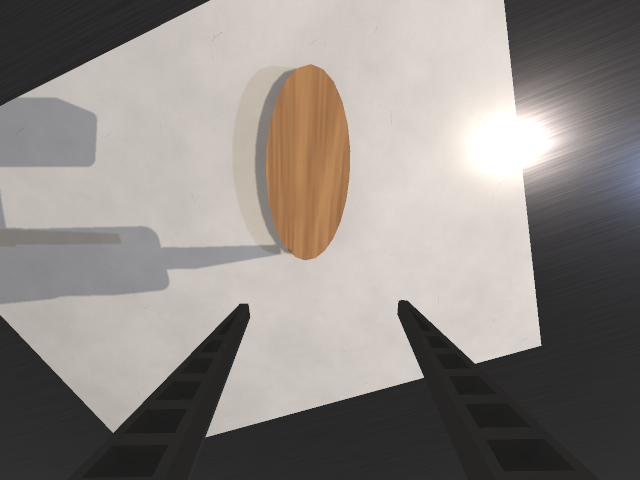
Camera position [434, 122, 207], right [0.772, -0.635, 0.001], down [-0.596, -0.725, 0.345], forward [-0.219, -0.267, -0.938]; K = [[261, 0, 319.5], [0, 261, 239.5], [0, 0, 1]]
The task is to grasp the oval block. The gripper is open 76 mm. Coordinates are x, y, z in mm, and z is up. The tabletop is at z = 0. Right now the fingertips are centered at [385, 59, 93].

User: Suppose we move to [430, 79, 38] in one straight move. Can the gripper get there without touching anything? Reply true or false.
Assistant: true

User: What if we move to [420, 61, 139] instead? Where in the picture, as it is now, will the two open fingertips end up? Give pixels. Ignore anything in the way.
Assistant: [290, 334] and [530, 329]

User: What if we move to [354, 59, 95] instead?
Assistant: [207, 343] and [349, 340]

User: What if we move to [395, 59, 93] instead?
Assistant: [263, 299] and [414, 296]

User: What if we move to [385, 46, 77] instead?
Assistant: [272, 308] and [402, 305]
